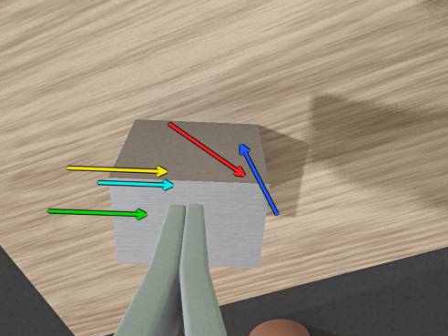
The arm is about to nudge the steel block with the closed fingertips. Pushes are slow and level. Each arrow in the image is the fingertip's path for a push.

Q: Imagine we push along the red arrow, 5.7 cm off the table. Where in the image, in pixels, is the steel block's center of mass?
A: (193, 188)

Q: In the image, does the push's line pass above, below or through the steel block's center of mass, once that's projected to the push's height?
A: Above it

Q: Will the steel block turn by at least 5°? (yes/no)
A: yes
